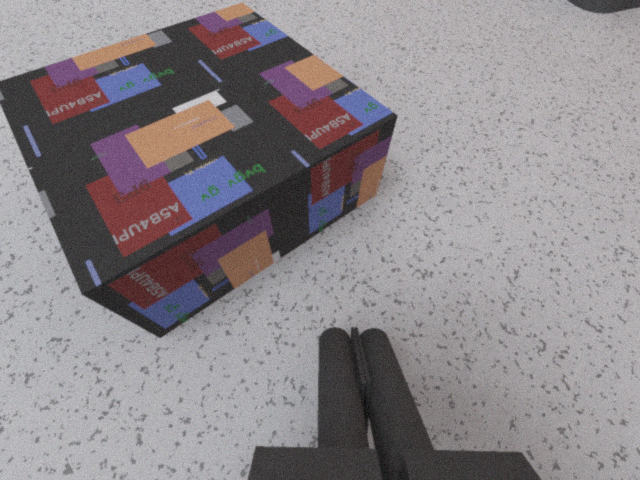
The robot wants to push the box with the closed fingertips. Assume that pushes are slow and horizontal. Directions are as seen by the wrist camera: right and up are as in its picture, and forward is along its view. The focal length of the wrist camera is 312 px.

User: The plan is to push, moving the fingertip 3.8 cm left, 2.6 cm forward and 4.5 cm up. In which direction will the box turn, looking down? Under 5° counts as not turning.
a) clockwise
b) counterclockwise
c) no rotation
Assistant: c

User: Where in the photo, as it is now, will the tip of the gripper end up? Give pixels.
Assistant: [260, 225]

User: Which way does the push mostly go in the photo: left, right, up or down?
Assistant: up

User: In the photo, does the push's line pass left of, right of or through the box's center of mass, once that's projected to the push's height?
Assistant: Through it
